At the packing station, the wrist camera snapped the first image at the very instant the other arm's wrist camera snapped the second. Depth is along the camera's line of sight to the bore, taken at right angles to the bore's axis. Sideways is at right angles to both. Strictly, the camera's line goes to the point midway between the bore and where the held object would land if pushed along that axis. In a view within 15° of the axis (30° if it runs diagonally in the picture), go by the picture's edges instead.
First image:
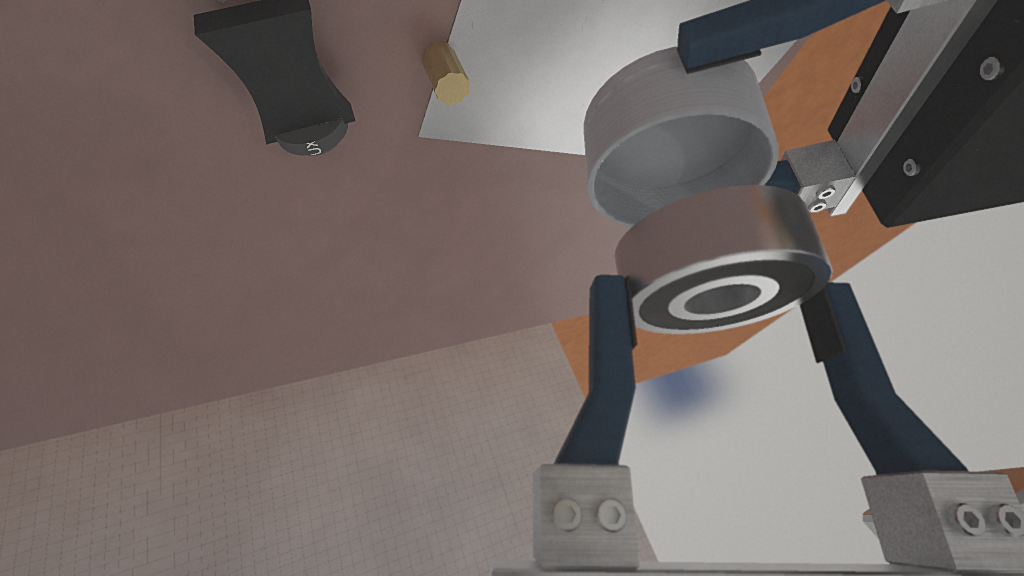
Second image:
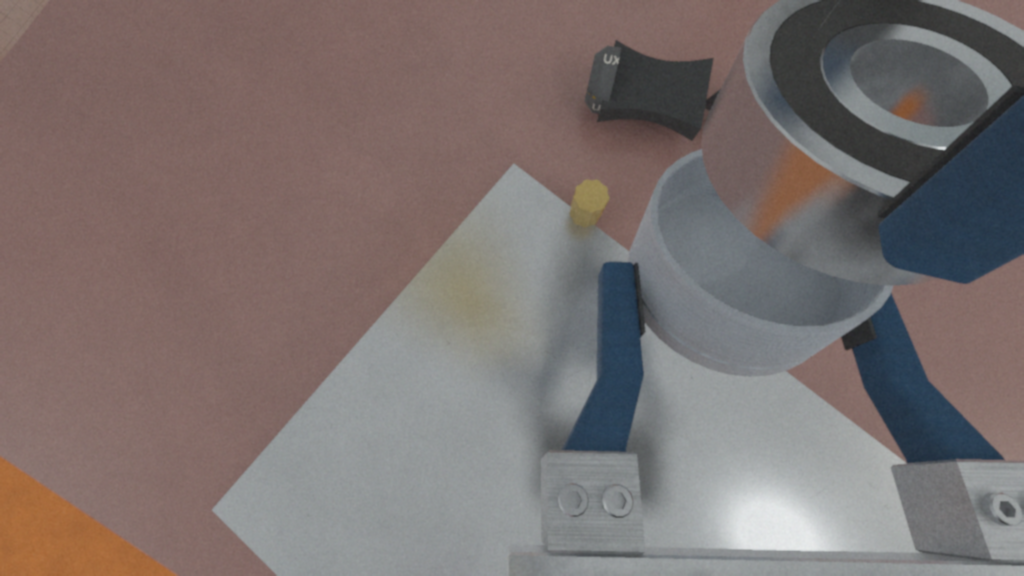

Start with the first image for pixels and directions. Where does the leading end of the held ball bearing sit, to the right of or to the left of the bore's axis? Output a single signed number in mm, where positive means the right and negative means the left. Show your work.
Leading end at [705, 242], bore at [678, 180]
Gap along the axis ≈ 21.5 mm
Pushed straight in, it lands at [692, 177]
Its miss has a component of 14.4 px to the right
Scale that way ≈ 3.85 px/mm
Offset = 14.4 / 3.85 = 3.7 mm
Answer: 3.7
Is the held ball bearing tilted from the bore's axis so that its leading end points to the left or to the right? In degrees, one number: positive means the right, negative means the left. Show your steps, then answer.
Leading end at [705, 242]
10 mm back along its center line: [715, 276]
If it were straight, that would be at [712, 277]
The difference has a component of 2.7 px to the right
At about 4.36 px/mm, that's 2.7 / 4.36 = 0.6 mm
Its rear end leans asin(0.6 / 10) = 3° that way, so its leading end points to the left
Answer: -3
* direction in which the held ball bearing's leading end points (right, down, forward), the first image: [-0.05, -0.89, 0.44]
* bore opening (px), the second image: [769, 226]
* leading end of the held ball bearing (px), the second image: [841, 163]
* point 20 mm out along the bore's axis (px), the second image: [825, 154]
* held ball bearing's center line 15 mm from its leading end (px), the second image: [909, 89]
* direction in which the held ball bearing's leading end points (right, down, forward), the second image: [-0.01, 0.46, 0.89]
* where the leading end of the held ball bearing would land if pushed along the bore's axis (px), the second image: [776, 240]
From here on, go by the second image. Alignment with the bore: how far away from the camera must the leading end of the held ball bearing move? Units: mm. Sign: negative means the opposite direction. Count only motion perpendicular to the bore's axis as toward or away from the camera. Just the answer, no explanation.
2.5
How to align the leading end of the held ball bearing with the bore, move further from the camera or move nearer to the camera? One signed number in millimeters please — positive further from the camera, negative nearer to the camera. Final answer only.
2.5
